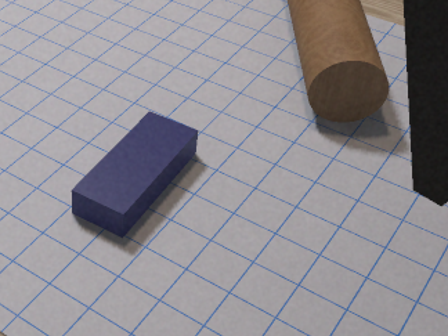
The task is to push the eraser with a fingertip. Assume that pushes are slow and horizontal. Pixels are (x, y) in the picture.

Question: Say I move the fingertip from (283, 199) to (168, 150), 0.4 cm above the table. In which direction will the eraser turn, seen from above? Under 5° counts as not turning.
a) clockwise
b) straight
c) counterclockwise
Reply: c
